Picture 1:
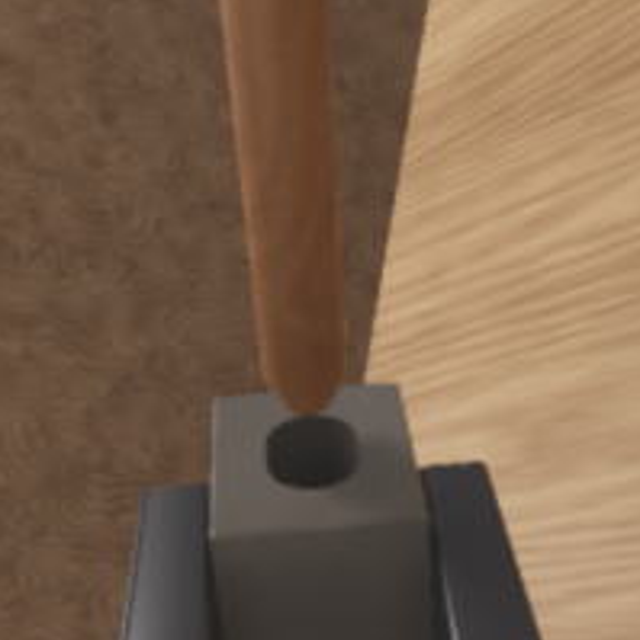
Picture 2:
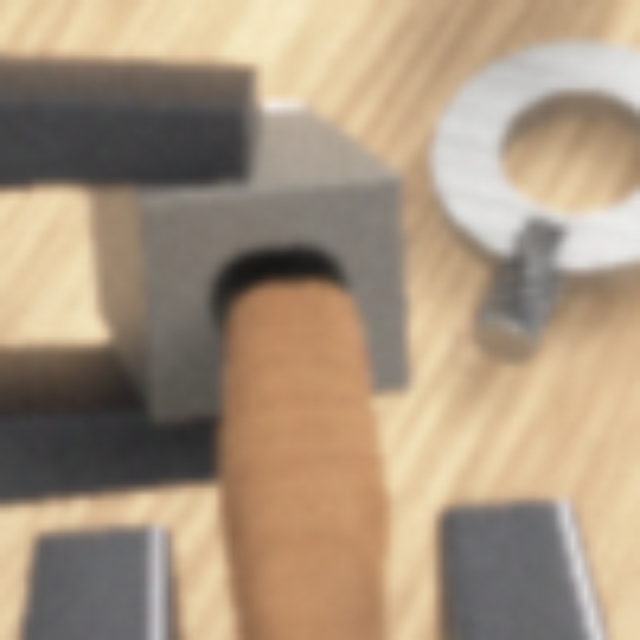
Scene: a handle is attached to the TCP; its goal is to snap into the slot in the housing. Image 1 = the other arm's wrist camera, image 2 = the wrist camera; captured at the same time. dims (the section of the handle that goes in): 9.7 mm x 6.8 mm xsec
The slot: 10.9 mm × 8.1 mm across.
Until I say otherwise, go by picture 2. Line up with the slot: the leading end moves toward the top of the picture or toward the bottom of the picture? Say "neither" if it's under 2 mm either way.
neither
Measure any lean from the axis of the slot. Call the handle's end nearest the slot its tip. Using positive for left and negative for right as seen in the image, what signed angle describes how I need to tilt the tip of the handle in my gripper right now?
11°
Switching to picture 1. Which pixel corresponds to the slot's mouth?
(312, 450)
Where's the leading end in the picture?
(306, 391)
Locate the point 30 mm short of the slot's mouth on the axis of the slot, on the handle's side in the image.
(285, 121)
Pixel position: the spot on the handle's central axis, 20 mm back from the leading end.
(290, 193)
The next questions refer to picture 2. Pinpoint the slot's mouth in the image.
(279, 297)
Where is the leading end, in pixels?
(293, 316)
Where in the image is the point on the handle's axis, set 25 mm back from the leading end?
(299, 412)
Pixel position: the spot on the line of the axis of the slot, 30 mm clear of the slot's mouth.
(370, 401)
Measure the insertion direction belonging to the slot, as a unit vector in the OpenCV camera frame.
[-0.24, -0.20, 0.95]
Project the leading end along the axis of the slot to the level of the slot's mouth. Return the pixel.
(277, 297)
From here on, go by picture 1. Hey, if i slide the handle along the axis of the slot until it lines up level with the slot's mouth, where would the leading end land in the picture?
(311, 451)
